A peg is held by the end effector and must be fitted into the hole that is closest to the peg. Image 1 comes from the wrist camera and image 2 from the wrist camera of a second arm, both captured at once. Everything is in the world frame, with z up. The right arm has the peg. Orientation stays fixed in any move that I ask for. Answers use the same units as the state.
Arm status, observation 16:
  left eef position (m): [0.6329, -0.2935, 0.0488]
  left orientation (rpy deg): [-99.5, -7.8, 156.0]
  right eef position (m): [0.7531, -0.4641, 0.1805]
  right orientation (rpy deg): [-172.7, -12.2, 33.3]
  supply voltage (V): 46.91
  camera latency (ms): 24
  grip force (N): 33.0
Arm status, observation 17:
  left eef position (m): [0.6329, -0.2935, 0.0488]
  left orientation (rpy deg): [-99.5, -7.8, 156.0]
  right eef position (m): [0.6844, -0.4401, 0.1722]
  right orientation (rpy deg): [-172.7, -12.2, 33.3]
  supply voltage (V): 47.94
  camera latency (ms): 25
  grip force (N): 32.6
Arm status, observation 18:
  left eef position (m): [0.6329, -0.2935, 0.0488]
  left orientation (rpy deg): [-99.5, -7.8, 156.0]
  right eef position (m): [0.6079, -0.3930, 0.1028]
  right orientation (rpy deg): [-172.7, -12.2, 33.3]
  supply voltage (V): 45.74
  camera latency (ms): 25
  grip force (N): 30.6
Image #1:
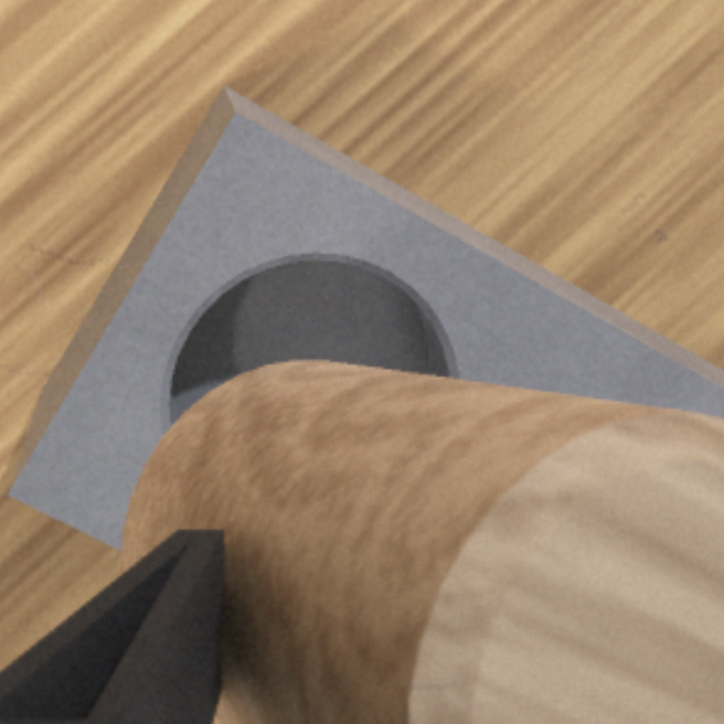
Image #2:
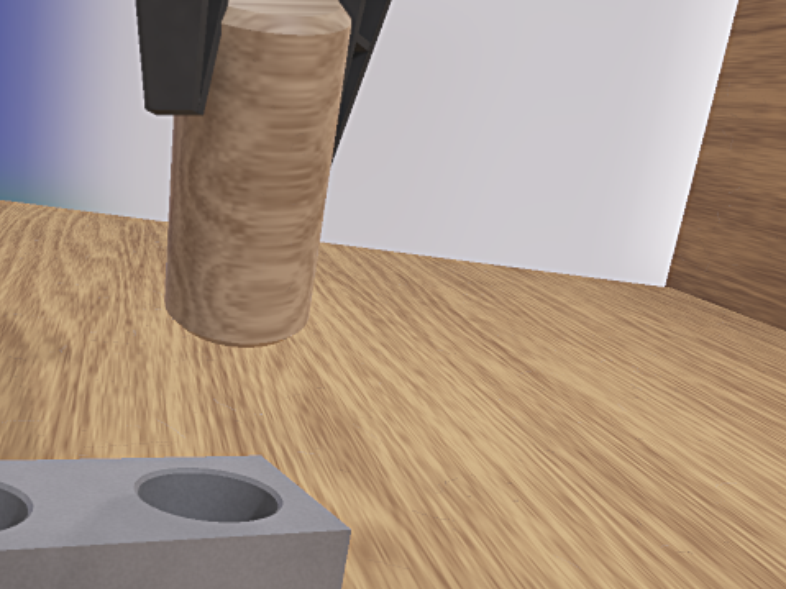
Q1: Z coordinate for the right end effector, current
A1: 0.1028
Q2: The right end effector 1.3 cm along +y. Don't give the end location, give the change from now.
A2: [0.0000, 0.0130, 0.0000]
